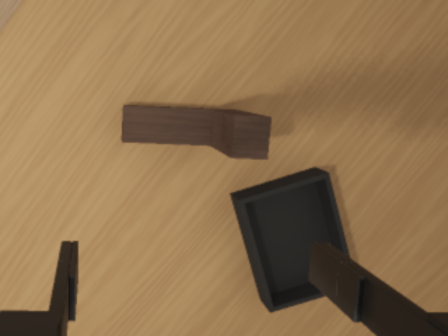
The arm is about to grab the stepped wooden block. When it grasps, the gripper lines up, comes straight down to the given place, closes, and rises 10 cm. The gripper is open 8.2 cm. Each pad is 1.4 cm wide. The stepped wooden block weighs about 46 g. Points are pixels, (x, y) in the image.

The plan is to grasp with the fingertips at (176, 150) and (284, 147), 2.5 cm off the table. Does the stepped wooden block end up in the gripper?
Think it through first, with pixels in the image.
Way in: clear.
The fingers overlap it by 4.3 cm from their tips.
Width at the pads: 2.4 cm
Once gripped, the pads press on it head-on.
Weight: about 46 g
Center of mass: (207, 128), 2.2 cm horizontally from the middle of where it's gripped
The pads can hold that.
Answer: Yes
